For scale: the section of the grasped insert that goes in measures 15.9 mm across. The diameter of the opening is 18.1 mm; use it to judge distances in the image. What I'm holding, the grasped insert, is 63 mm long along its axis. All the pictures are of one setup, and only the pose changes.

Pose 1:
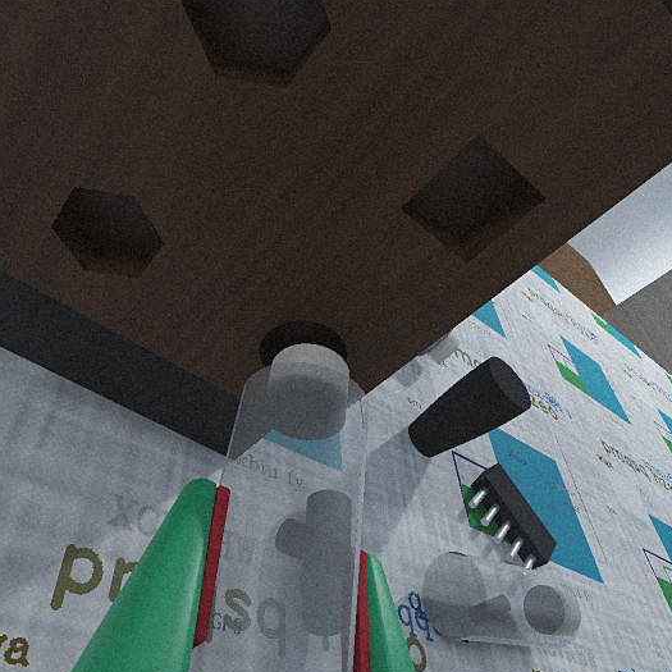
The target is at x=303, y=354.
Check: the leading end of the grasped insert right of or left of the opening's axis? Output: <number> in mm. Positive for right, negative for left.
2
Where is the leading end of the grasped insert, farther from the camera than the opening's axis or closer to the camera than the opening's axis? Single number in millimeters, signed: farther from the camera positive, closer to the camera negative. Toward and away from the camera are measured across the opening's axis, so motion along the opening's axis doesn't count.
1
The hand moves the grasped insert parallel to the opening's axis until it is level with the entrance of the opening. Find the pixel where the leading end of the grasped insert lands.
x=311, y=358
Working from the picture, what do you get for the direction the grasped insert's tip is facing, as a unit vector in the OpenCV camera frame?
[0.11, -0.72, 0.69]

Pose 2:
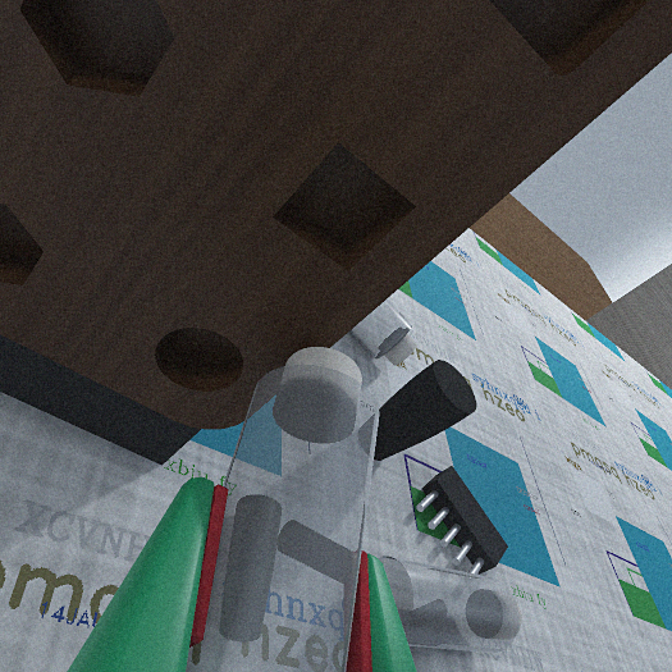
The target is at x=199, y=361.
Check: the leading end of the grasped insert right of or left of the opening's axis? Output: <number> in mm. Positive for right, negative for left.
25
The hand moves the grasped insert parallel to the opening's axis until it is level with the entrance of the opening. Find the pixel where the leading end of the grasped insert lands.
x=323, y=367
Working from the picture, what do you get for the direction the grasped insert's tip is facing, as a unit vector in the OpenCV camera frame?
[0.18, -0.70, 0.69]

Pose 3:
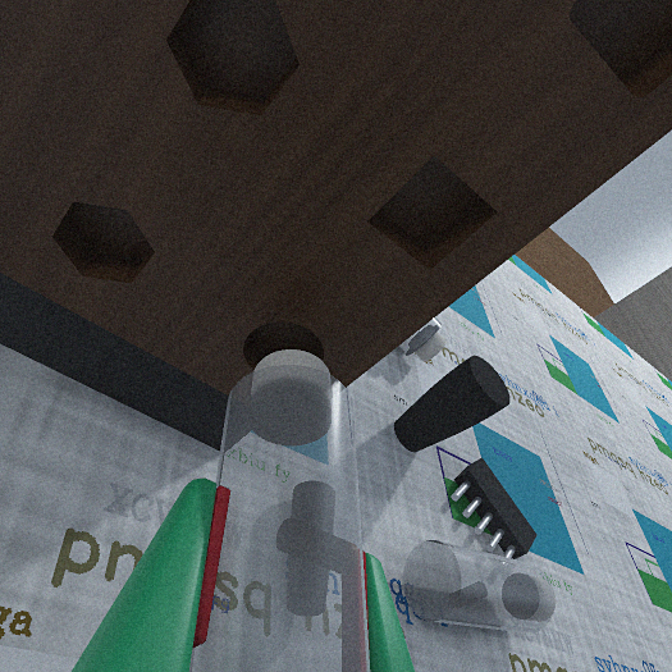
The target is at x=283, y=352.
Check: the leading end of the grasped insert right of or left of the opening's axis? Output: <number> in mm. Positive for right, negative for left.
2
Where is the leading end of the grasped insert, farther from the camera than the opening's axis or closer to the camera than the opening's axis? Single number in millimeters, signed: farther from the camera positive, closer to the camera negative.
-4
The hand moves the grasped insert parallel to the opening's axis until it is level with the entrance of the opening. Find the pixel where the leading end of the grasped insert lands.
x=294, y=342
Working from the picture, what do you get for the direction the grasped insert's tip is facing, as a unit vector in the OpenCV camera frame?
[0.00, -0.67, 0.74]

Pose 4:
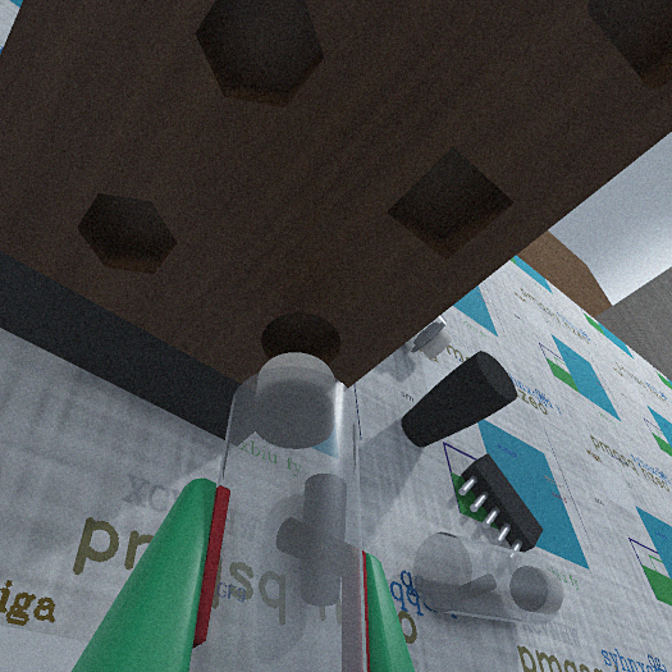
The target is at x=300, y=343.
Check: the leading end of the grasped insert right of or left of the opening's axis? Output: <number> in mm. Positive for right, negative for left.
0
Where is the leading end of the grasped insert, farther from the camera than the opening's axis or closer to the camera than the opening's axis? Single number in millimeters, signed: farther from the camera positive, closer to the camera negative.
-2
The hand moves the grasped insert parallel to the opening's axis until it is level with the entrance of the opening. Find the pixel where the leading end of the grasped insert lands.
x=299, y=336
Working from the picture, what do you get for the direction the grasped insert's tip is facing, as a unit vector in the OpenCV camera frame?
[0.02, -0.65, 0.76]

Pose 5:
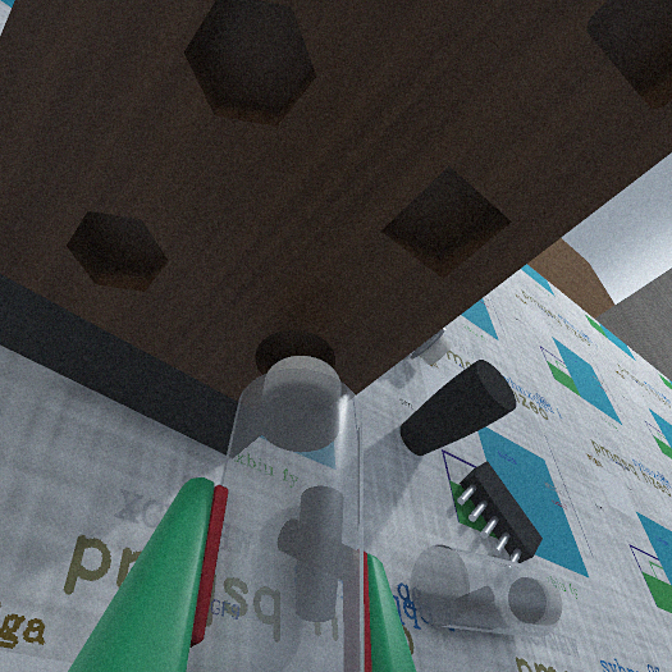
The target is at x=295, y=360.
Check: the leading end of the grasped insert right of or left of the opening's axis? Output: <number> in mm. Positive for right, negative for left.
2
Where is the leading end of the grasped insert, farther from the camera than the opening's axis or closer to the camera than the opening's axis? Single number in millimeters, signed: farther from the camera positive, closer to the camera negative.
-3
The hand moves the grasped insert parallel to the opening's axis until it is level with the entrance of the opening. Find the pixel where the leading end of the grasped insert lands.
x=305, y=351
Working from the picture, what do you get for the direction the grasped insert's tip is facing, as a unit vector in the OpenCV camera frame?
[0.06, -0.63, 0.77]

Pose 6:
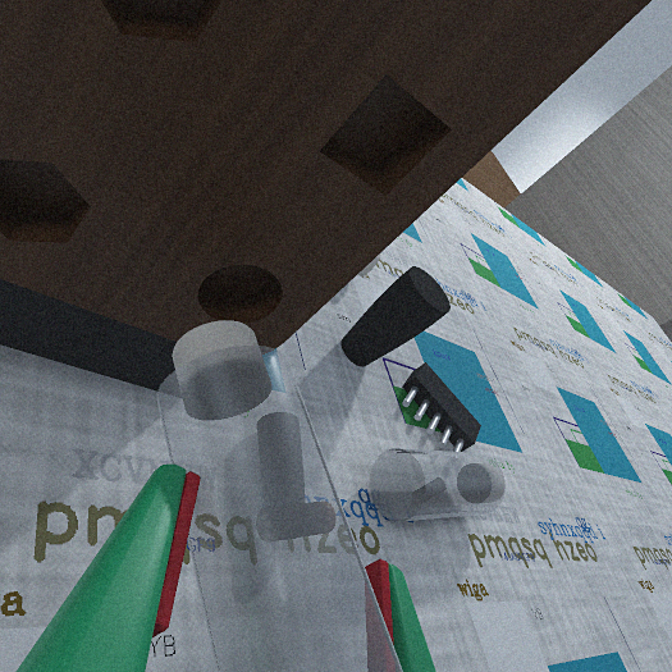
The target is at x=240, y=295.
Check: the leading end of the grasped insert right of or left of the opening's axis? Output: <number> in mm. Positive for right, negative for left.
-6
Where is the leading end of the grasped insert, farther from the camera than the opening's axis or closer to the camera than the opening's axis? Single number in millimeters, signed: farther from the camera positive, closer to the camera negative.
-5
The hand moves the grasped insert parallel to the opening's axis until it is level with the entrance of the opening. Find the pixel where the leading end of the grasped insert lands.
x=210, y=281
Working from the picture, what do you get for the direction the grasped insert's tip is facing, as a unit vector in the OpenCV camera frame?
[-0.33, -0.80, 0.50]

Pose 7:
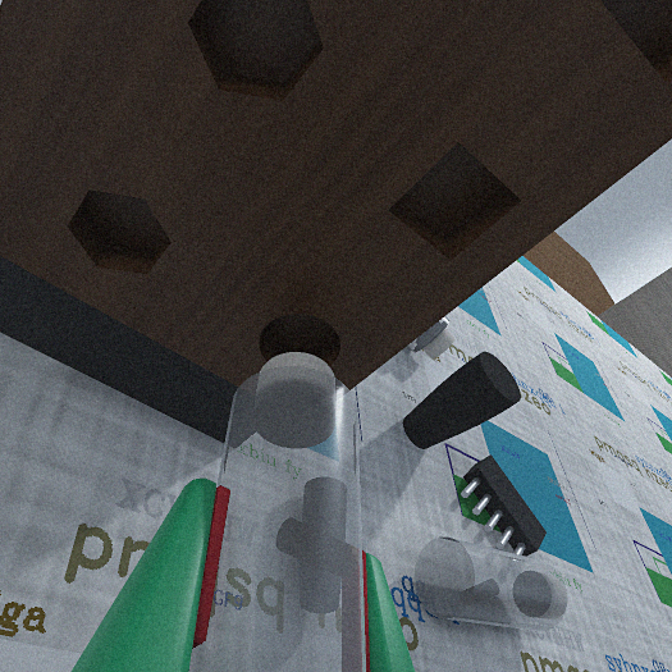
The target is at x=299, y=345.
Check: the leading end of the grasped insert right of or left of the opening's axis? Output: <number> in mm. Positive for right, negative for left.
0
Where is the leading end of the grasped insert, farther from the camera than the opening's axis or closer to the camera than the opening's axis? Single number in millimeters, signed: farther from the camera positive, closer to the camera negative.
0
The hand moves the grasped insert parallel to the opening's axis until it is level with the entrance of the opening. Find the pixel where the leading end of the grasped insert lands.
x=299, y=345
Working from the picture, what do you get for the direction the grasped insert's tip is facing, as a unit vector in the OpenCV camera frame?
[0.03, -0.65, 0.76]

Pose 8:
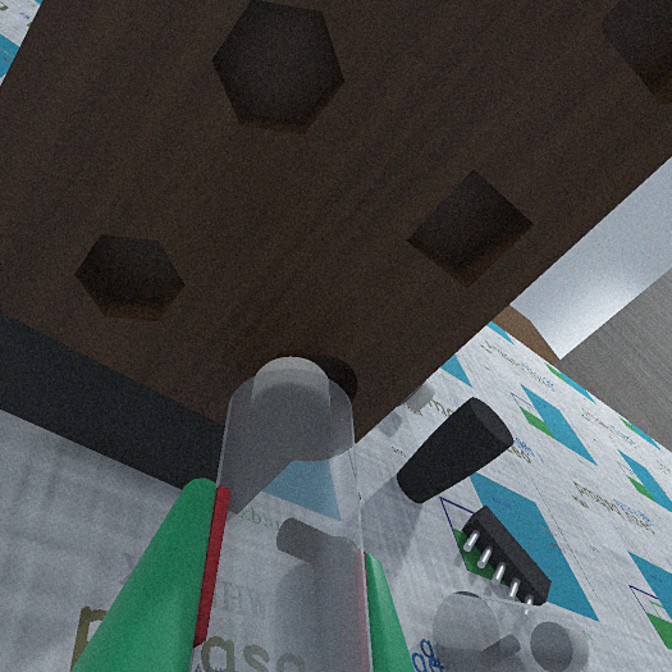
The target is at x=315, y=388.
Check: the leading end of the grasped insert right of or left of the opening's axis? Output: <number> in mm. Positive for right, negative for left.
-5
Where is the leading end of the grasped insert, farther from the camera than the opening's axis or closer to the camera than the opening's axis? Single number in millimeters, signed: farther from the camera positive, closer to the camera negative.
-3
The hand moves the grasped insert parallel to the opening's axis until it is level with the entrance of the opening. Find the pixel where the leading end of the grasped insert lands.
x=291, y=381
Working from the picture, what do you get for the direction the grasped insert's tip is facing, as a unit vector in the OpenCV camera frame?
[-0.01, -0.61, 0.79]
